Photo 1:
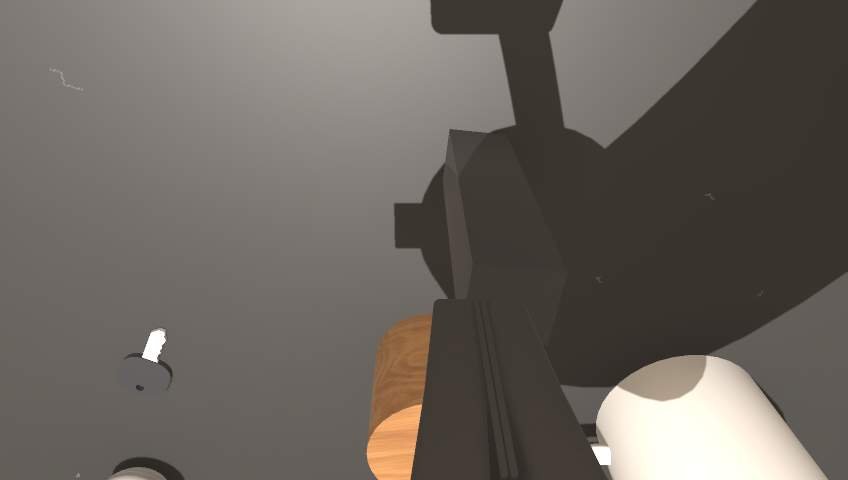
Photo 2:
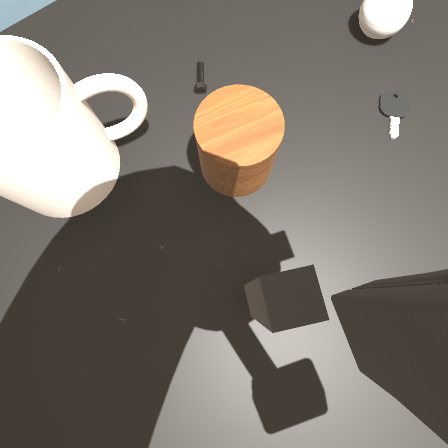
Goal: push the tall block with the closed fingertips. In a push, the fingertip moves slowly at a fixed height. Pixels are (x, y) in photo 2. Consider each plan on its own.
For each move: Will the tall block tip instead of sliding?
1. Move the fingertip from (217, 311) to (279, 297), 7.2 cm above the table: Yes
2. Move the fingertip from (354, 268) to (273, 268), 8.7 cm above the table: Yes
